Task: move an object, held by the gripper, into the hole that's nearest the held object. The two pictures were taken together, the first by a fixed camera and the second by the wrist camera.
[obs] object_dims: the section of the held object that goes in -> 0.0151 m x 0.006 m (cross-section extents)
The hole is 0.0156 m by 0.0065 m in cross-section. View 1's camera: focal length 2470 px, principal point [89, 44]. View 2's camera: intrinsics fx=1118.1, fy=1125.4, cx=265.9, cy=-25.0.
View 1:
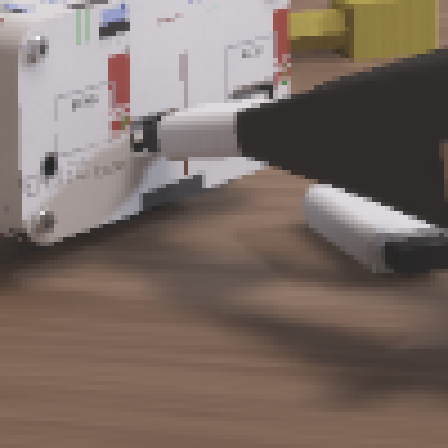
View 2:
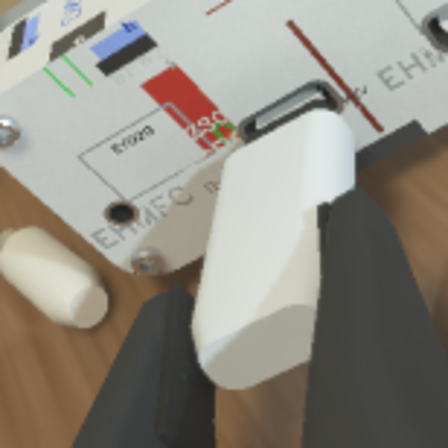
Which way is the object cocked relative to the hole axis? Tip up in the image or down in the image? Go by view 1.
down
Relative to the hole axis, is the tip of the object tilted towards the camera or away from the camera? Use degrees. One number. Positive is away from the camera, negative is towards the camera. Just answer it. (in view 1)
6
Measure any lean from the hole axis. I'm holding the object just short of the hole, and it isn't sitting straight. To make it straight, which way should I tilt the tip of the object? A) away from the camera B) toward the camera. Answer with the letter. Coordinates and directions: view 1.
B
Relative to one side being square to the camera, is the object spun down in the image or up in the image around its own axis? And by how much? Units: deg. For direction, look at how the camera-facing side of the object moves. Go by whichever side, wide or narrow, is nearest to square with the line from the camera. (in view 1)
down, 9 degrees
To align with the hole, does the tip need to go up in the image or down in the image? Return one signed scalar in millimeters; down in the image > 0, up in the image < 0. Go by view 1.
0
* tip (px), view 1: [166, 133]
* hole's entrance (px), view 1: [155, 132]
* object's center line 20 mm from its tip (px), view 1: [233, 129]
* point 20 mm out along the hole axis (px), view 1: [226, 146]
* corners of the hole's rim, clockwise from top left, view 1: [132, 125], [177, 111], [178, 139], [132, 154]
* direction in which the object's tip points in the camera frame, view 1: [-0.70, 0.08, 0.71]
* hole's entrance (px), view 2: [290, 117]
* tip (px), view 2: [291, 129]
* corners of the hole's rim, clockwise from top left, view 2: [239, 127], [320, 81], [341, 107], [262, 151]
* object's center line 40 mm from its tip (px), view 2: [271, 300]
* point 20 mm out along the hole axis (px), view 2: [302, 206]
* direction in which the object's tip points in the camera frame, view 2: [0.08, -0.42, 0.91]
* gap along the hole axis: 3 mm
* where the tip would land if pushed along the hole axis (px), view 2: [289, 116]
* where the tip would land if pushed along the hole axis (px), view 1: [155, 131]
